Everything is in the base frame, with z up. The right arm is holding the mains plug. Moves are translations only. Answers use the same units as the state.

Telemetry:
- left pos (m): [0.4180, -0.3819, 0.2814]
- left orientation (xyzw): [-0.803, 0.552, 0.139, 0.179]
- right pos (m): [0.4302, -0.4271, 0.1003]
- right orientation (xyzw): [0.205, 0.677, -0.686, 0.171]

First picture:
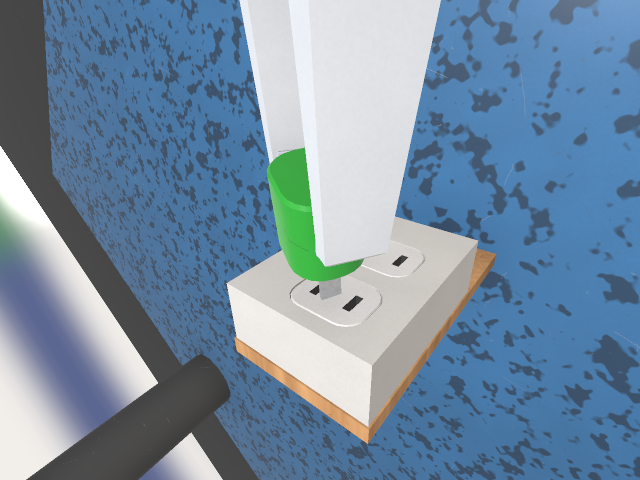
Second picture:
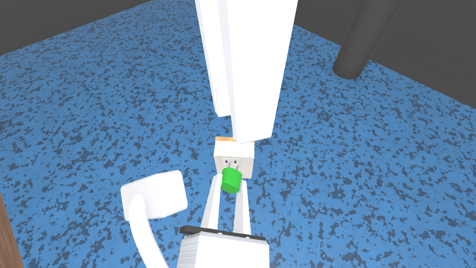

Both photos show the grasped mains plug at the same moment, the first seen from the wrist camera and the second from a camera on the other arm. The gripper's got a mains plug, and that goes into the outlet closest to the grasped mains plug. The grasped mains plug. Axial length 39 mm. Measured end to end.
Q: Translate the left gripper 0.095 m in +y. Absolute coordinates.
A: [0.4180, -0.2869, 0.2814]
